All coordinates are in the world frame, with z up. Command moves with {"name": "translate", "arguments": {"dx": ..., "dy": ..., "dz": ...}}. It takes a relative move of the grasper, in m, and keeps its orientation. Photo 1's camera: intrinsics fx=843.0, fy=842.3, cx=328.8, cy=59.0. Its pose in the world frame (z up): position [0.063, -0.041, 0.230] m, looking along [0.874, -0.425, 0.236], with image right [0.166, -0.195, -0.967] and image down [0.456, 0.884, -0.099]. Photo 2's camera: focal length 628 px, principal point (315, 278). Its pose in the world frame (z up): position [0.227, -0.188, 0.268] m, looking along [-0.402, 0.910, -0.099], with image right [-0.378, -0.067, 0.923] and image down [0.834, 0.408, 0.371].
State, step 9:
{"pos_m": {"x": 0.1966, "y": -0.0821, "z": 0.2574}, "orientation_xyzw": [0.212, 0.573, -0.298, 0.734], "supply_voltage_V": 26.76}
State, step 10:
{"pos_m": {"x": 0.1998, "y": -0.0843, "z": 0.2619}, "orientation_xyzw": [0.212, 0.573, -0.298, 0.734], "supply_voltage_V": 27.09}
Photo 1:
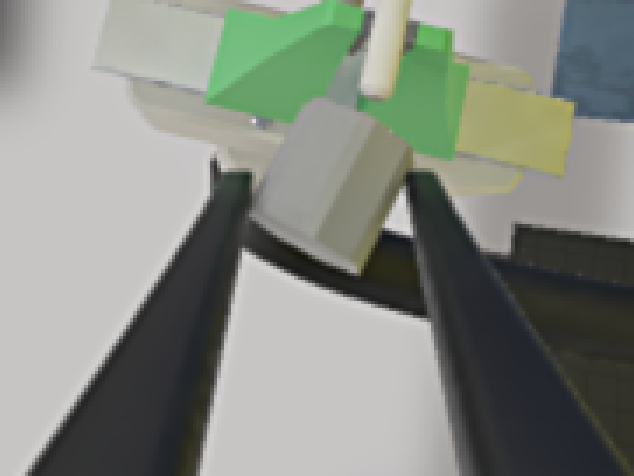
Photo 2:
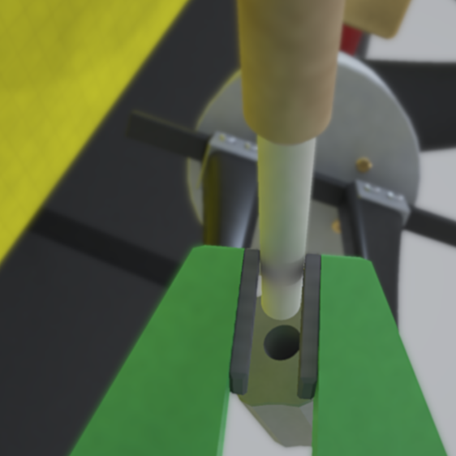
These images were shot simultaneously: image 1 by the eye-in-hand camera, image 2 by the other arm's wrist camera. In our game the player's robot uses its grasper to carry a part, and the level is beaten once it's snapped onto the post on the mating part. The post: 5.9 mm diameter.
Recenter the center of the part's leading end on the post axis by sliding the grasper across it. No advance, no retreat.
{"name": "translate", "arguments": {"dx": -0.0034, "dy": 0.0003, "dz": -0.0019}}
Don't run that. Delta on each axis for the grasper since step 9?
{"x": 0.0032, "y": -0.0022, "z": 0.0045}
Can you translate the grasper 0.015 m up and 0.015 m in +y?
{"name": "translate", "arguments": {"dx": 0.0000, "dy": 0.0150, "dz": 0.0150}}
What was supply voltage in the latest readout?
27.09 V
